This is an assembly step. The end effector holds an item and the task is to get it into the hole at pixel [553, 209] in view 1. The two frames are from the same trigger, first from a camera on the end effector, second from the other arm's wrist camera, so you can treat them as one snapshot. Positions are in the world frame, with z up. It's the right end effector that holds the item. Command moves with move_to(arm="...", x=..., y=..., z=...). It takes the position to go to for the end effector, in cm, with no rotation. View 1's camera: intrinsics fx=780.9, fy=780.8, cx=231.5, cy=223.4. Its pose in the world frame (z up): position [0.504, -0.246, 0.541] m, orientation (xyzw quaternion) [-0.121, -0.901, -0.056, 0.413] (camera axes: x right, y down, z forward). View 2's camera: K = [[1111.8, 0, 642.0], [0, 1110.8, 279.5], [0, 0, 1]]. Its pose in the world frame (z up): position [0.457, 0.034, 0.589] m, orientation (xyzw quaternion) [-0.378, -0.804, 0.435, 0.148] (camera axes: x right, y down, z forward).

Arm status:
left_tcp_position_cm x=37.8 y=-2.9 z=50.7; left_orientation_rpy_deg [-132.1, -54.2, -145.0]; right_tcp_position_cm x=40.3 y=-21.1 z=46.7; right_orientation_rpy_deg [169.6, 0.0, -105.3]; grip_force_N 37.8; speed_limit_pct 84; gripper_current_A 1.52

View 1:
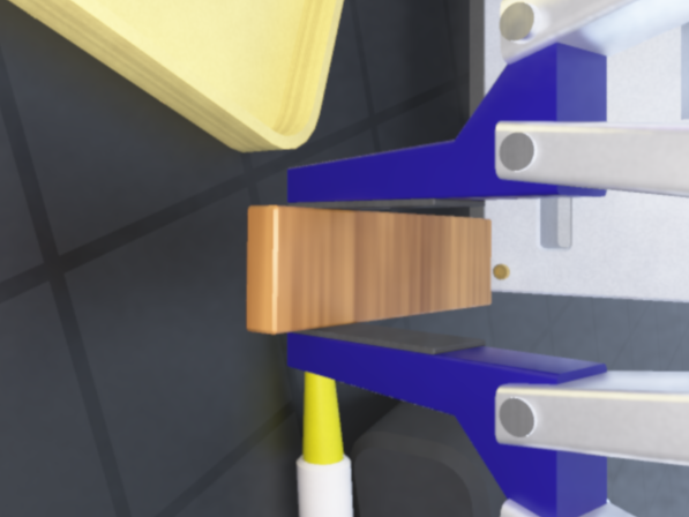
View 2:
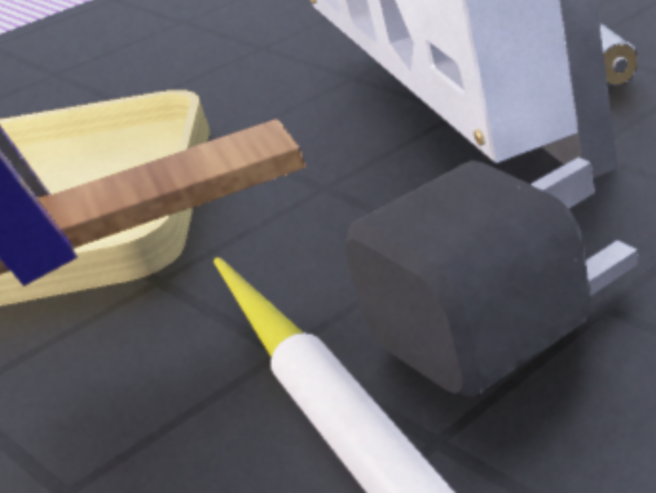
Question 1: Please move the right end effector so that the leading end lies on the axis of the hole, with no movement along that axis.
move_to(arm="right", x=40.0, y=-22.3, z=46.8)
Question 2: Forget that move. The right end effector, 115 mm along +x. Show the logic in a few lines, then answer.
Now at x=40.3 y=-21.1 z=46.7
Move by x=11.5 y=0.0 z=0.0
x: 40.3 + 11.5 = 51.8
y: -21.1 + 0.0 = -21.1
z: 46.7 + 0.0 = 46.7
Answer: move_to(arm="right", x=51.8, y=-21.1, z=46.7)
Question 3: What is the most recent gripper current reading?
1.52 A
